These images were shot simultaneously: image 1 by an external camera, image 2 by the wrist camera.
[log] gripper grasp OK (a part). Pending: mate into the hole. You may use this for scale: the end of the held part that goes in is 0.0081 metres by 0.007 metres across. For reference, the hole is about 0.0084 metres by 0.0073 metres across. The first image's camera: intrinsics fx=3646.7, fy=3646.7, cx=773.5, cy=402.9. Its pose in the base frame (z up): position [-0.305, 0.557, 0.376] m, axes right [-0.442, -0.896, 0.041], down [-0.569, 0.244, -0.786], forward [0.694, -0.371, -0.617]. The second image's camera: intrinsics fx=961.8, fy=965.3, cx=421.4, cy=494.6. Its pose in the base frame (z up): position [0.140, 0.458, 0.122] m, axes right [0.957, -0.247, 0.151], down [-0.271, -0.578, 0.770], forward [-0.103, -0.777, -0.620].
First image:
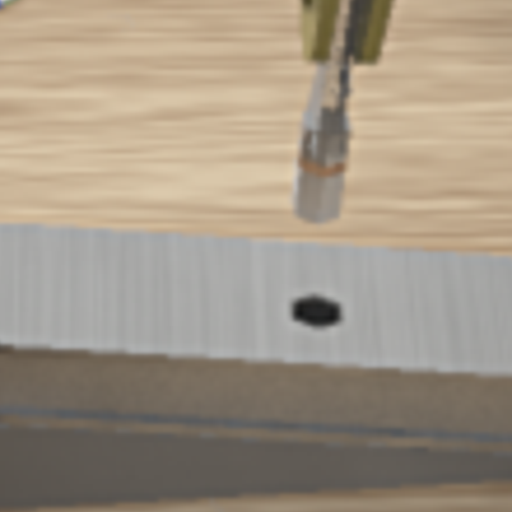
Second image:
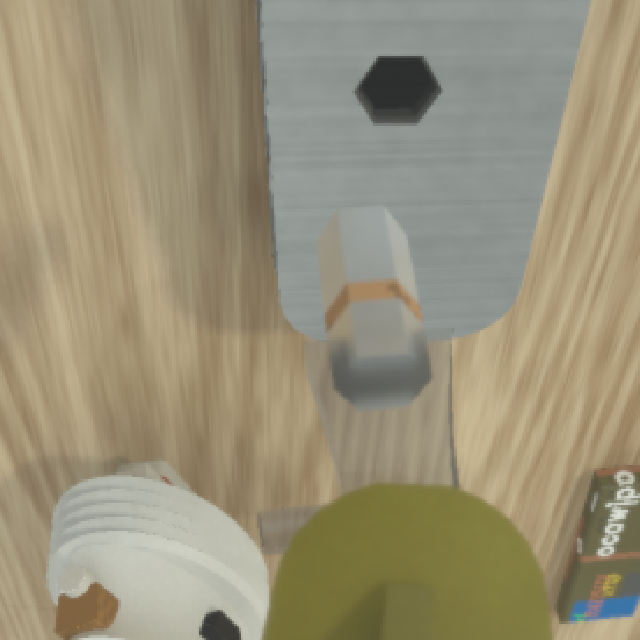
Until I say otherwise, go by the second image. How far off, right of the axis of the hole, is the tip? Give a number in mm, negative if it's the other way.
-6.0
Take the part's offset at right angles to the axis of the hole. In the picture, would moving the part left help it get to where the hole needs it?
No
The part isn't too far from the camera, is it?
No, it isn't.
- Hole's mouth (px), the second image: [398, 91]
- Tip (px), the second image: [361, 235]
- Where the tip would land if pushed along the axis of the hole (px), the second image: [335, 65]
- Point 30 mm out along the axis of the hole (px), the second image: [440, 305]
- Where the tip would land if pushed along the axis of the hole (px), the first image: [298, 335]
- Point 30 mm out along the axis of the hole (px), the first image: [337, 156]
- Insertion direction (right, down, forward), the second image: [-0.14, -0.85, 0.50]
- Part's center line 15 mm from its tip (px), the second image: [381, 367]
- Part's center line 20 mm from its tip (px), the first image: [329, 101]
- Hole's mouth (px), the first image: [316, 311]
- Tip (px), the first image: [315, 210]
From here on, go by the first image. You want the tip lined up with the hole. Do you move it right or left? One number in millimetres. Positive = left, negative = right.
-2.3
